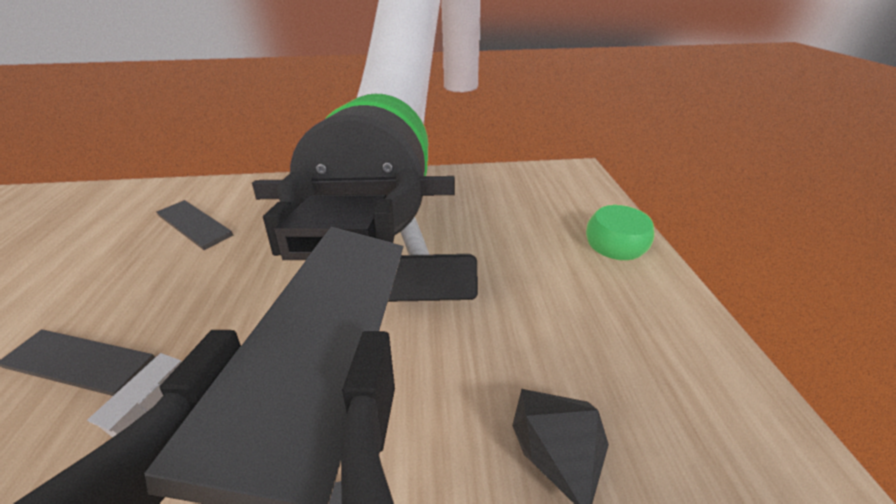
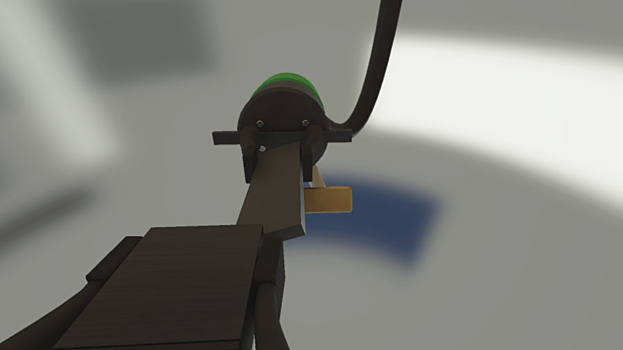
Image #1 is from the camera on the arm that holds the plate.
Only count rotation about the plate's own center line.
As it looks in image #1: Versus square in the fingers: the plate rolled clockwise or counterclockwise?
Clockwise

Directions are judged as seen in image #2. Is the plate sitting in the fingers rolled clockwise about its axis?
No
